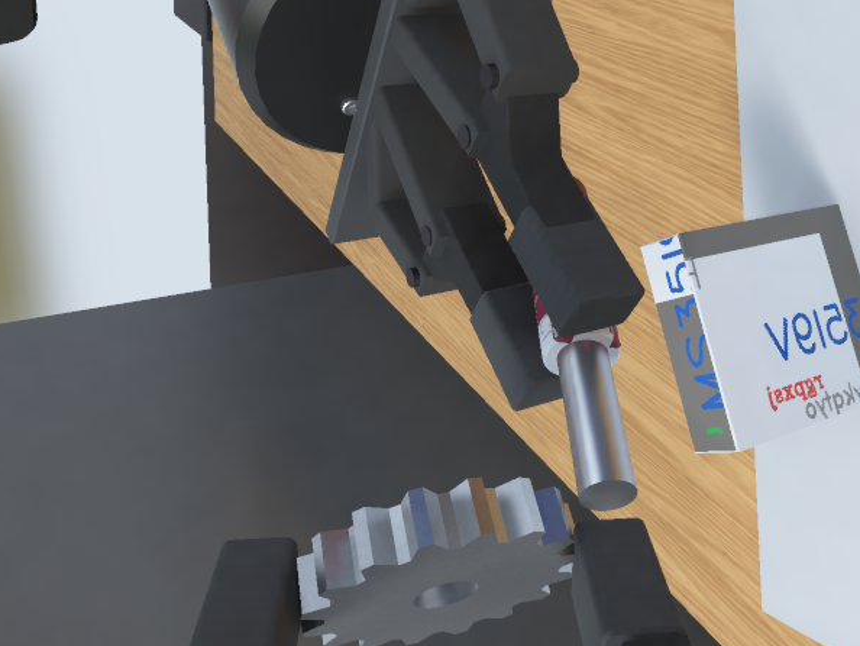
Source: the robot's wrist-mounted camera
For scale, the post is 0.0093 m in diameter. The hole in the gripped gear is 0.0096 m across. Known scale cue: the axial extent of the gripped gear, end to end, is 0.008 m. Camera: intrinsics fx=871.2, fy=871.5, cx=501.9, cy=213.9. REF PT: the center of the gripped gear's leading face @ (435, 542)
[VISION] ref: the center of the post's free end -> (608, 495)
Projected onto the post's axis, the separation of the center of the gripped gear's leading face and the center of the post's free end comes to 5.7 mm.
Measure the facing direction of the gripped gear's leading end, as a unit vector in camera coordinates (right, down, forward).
[-0.25, -0.74, 0.63]

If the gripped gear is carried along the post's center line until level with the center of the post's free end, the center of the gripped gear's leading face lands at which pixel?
(434, 507)

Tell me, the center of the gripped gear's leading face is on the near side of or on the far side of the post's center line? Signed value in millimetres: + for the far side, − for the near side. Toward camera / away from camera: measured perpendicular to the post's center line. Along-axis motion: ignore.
-2

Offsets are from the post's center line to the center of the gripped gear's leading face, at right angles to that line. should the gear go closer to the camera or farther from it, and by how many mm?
farther from the camera, 2 mm

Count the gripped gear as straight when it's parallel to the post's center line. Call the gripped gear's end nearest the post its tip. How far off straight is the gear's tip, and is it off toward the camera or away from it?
7.7°, toward the camera
